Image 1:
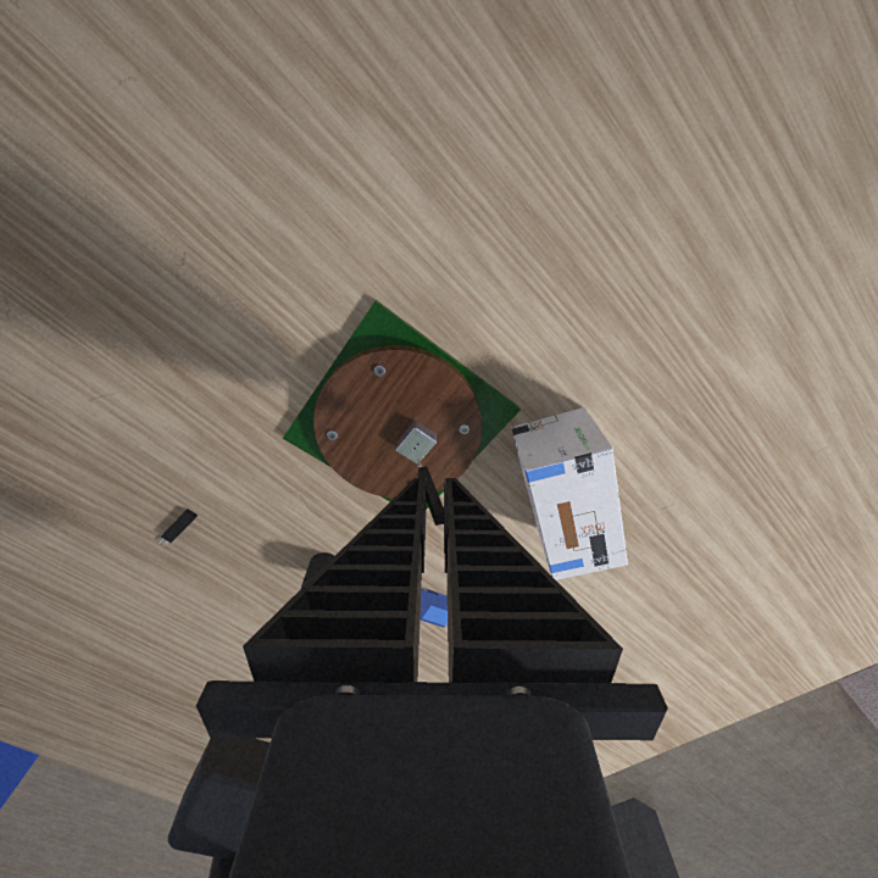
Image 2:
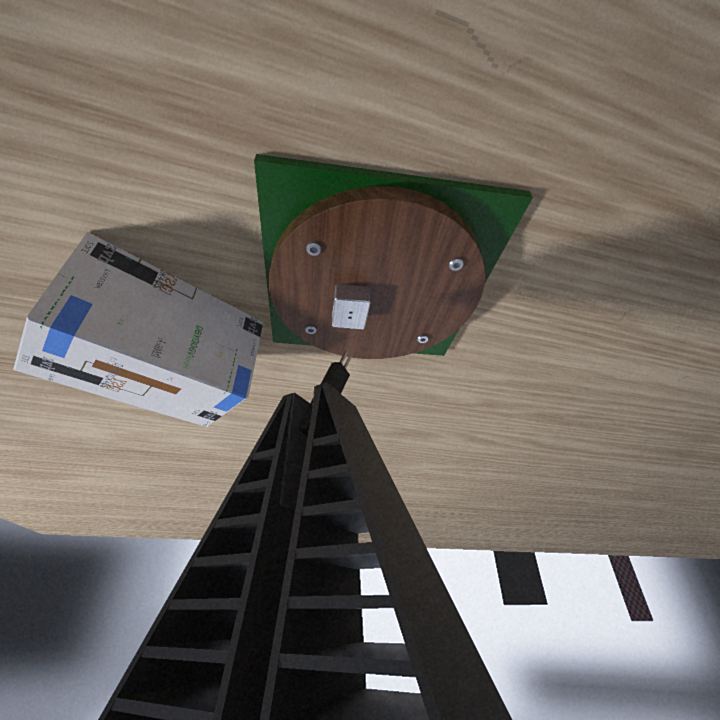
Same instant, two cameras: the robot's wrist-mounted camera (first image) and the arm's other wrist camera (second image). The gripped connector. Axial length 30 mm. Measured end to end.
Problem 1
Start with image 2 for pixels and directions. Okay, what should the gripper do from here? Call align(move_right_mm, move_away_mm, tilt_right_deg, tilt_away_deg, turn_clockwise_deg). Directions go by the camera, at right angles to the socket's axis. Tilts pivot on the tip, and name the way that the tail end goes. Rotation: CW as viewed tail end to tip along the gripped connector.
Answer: align(0.4, -2.1, 21, 1, 37)
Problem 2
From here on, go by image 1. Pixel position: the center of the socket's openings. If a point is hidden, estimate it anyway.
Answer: x=416, y=446
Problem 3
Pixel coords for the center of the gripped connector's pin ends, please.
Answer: x=418, y=461
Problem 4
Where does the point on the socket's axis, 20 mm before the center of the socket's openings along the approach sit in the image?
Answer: x=413, y=472
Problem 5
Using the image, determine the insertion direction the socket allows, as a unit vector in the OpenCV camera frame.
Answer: [0.00, -0.49, 0.87]
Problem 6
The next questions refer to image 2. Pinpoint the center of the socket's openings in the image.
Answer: x=350, y=315
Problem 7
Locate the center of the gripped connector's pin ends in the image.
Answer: x=348, y=353
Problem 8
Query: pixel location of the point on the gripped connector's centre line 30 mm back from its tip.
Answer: x=307, y=434
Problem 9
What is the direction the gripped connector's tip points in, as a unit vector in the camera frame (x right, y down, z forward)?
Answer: [0.35, -0.75, 0.56]
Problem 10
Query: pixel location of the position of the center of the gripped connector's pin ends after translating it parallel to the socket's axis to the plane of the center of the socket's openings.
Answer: x=349, y=319
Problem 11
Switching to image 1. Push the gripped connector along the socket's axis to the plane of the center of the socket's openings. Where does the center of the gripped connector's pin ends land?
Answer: x=419, y=443
